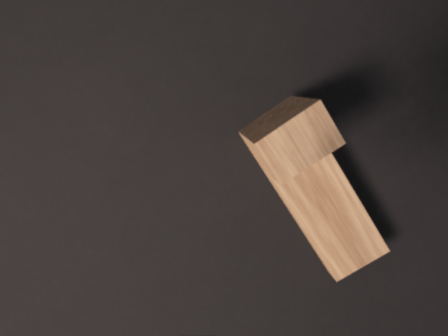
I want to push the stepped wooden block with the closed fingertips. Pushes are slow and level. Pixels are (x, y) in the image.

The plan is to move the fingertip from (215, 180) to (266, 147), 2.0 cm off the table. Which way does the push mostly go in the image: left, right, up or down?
right

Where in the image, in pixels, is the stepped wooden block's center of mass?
(306, 174)

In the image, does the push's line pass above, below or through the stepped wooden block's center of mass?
Above it

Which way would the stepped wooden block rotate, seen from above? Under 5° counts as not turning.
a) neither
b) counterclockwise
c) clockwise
c
